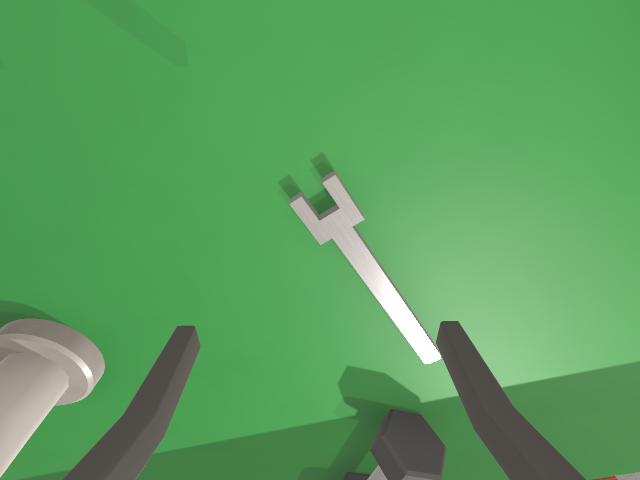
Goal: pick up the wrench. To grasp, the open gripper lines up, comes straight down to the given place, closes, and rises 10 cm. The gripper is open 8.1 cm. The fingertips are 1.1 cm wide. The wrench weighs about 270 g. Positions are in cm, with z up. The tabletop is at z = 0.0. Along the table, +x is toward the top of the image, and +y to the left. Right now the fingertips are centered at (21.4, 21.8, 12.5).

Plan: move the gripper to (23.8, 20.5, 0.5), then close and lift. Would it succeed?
No

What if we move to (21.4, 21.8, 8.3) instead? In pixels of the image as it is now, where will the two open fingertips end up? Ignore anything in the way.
(228, 267) and (406, 264)

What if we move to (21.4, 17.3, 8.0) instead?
(326, 262) and (499, 259)

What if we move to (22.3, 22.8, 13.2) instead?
(150, 334) and (417, 329)

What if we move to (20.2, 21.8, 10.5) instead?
(219, 322) and (416, 318)

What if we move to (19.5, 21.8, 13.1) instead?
(202, 388) and (433, 383)

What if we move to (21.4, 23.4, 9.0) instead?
(187, 276) and (373, 273)

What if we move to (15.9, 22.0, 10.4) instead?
(228, 387) and (398, 384)

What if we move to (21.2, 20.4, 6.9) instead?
(262, 255) and (425, 252)
